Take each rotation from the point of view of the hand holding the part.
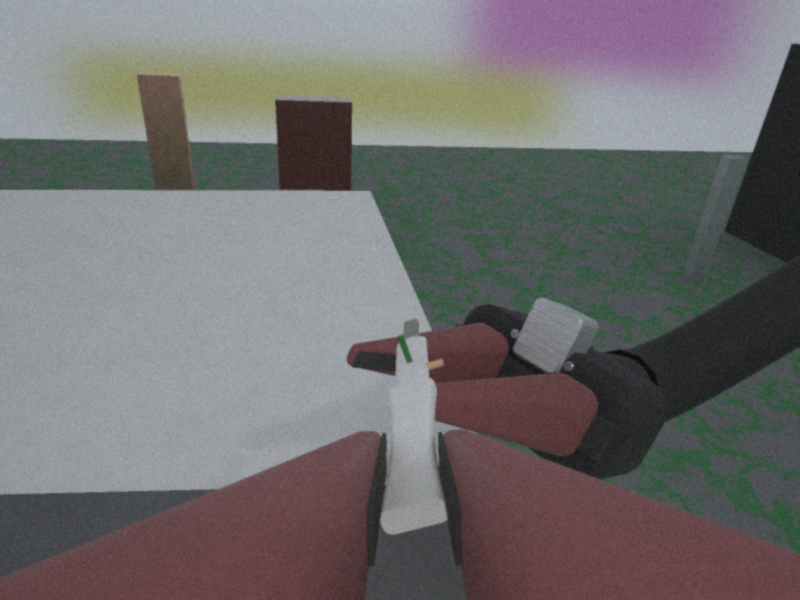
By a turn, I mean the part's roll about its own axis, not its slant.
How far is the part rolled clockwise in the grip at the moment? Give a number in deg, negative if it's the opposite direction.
-17.1
